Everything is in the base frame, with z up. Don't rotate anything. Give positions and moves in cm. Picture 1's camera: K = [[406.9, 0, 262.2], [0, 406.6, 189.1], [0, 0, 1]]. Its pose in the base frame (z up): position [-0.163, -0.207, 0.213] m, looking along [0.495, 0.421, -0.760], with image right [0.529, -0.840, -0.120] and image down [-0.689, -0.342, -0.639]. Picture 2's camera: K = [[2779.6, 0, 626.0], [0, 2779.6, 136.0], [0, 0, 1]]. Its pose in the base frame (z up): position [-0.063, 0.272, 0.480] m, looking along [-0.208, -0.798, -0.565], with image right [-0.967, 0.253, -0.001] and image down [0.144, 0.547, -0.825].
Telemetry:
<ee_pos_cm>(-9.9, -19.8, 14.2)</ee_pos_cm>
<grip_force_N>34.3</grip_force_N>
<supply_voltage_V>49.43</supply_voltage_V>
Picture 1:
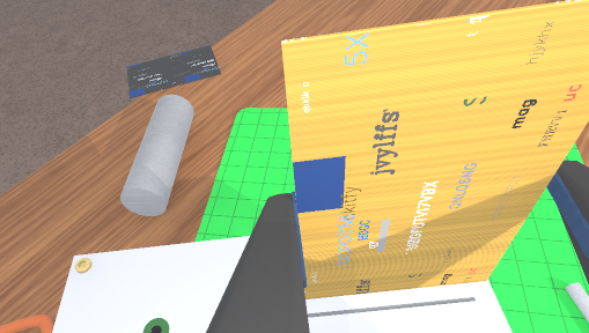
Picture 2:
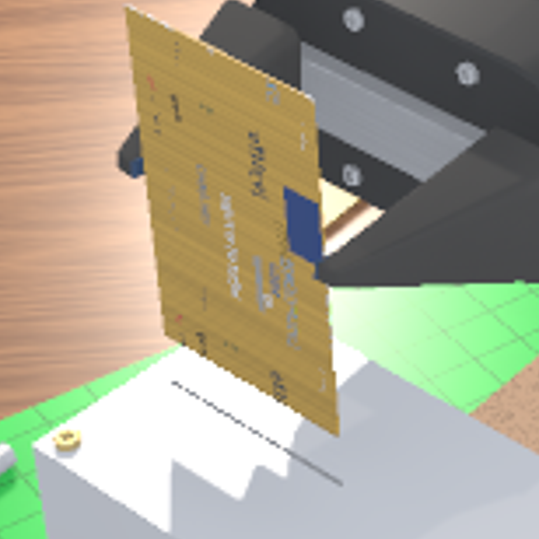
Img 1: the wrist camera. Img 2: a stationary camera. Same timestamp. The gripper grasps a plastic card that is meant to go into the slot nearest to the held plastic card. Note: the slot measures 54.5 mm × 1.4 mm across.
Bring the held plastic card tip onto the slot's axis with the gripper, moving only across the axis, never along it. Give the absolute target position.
(-9.9, -19.8, 14.2)
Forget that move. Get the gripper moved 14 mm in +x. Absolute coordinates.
(-8.5, -19.8, 14.2)
